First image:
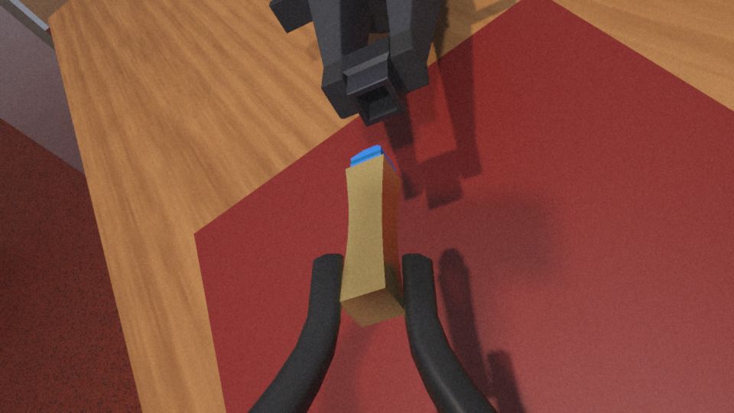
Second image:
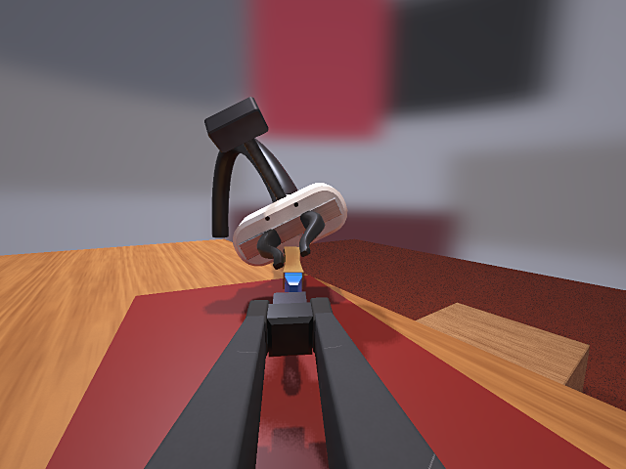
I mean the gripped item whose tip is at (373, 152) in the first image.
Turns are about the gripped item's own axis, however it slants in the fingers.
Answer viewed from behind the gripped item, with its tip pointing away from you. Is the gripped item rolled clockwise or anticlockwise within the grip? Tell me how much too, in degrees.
Anticlockwise, 27.7°

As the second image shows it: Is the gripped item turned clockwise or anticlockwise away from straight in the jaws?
Clockwise

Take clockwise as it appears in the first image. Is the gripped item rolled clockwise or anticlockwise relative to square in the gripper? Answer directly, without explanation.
Anticlockwise

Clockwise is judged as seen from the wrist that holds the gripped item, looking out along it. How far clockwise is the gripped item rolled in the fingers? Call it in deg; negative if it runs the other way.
-27.7
